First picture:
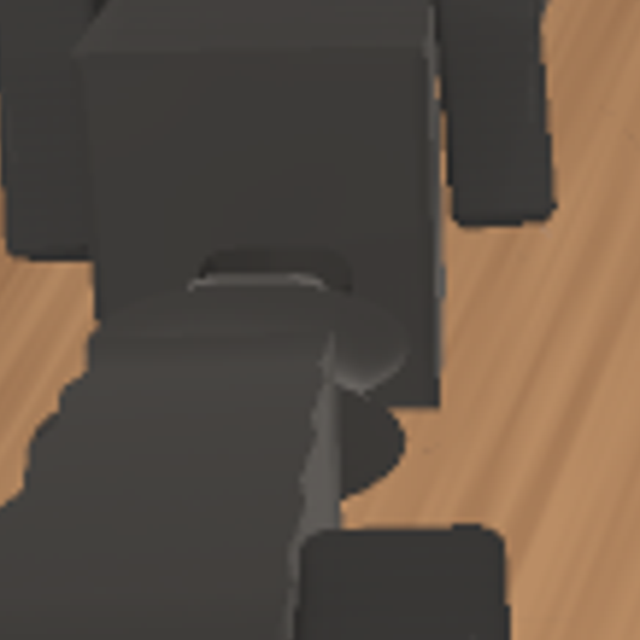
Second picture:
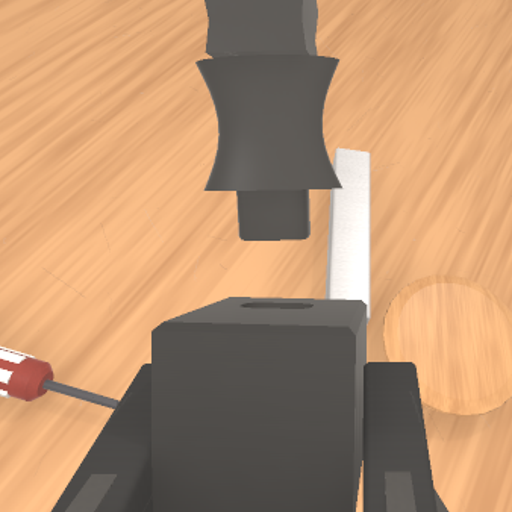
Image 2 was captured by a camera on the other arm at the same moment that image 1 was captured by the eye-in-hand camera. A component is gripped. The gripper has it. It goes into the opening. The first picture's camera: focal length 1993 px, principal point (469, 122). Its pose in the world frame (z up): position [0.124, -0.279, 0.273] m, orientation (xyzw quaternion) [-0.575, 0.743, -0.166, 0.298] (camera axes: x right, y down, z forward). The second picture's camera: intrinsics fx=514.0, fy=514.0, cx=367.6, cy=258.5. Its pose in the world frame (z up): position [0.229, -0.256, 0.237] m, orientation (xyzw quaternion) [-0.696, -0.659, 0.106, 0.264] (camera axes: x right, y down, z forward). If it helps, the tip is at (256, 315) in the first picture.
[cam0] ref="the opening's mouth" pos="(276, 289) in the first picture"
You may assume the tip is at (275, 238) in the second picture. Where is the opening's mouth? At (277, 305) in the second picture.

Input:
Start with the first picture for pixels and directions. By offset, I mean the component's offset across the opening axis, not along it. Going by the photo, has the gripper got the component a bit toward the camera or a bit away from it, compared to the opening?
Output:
A bit toward the camera, 2 mm.

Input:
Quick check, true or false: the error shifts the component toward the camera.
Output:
True

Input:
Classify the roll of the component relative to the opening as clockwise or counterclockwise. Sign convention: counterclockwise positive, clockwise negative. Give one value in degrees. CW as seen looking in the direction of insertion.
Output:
0

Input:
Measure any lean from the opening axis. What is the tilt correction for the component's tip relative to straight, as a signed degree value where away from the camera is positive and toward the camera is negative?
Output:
-7°

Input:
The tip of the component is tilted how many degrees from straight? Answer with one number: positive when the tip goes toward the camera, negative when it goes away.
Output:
-7°

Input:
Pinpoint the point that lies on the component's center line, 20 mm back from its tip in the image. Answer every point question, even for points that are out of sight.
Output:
(222, 431)

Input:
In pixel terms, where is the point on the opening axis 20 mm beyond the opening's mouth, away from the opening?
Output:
(240, 432)

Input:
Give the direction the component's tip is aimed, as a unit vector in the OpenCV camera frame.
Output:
[-0.02, -0.19, 0.98]

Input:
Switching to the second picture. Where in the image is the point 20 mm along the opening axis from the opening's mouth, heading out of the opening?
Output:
(279, 159)

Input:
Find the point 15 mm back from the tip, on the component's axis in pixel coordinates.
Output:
(270, 121)

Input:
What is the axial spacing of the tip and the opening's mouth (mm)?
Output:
9

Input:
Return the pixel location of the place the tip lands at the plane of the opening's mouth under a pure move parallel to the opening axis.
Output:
(274, 307)

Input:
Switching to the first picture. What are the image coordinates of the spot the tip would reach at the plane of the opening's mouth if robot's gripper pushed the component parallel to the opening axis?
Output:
(272, 257)

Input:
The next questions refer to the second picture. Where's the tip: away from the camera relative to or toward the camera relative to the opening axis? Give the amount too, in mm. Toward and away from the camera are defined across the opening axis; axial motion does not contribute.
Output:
2 mm toward
